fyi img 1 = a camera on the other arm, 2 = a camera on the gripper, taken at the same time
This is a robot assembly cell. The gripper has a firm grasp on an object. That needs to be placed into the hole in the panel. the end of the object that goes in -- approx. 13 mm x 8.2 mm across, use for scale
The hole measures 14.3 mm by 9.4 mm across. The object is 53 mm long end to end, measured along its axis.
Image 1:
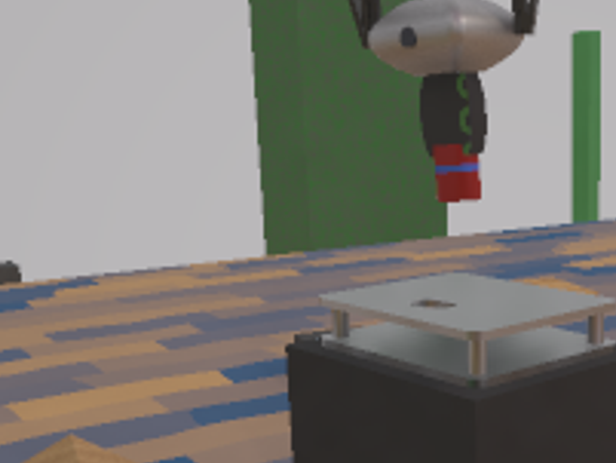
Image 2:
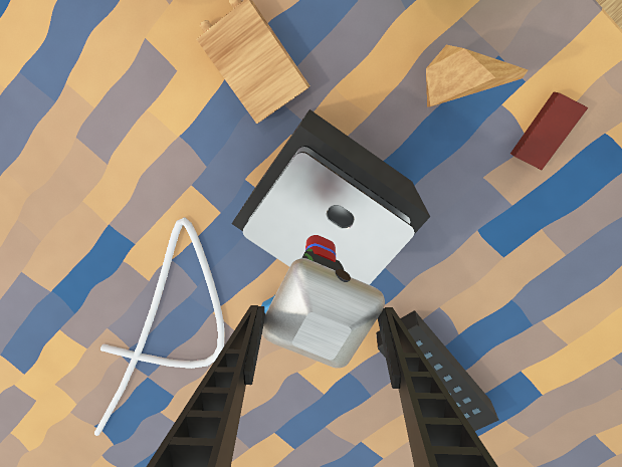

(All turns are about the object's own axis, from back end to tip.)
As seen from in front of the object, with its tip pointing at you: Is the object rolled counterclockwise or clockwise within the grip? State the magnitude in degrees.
26 degrees counterclockwise

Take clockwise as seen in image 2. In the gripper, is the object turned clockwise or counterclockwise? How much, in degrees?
26 degrees clockwise

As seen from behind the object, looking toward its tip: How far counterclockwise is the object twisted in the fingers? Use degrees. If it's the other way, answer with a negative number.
-26
